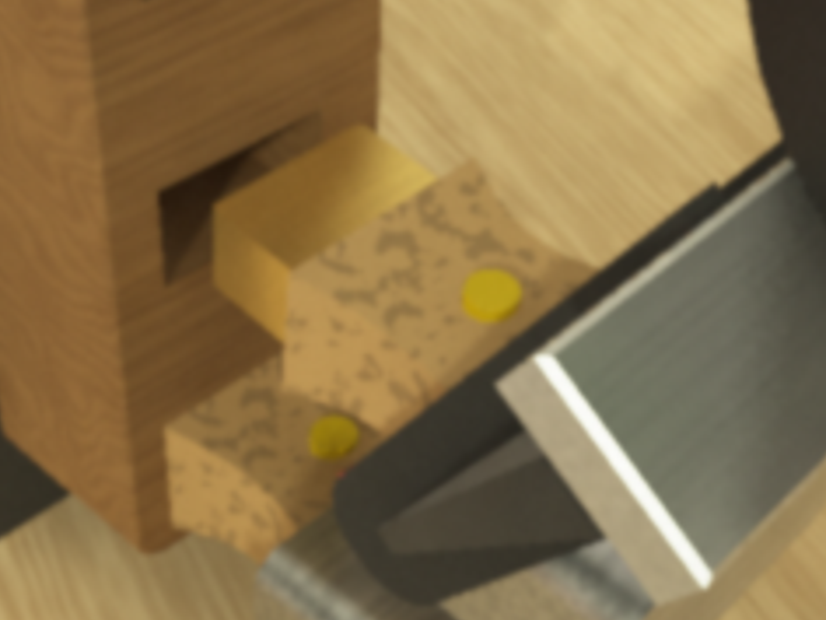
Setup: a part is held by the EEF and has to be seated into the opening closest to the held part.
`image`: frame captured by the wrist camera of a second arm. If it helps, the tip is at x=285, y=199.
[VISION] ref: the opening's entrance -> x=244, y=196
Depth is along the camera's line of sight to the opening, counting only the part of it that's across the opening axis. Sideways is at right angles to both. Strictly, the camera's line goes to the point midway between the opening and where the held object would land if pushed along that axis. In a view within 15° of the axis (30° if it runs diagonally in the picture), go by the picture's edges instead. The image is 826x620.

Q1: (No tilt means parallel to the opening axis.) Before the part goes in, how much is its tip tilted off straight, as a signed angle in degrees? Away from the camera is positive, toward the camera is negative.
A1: -5°
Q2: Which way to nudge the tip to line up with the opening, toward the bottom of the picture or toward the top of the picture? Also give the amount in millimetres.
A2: down, 2.5 mm
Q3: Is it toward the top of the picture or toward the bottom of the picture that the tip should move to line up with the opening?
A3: down
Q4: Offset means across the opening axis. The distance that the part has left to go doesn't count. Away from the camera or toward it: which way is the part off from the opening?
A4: toward
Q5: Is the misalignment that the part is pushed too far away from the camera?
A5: No
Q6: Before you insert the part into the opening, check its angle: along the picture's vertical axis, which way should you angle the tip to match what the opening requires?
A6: Down
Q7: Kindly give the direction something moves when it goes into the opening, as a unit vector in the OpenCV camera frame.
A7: [-0.75, -0.45, 0.49]
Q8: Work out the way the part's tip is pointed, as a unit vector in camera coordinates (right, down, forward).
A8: [-0.74, -0.53, 0.41]
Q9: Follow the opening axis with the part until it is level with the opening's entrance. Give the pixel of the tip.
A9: x=244, y=173
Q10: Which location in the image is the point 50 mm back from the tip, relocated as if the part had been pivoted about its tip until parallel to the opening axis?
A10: x=589, y=397
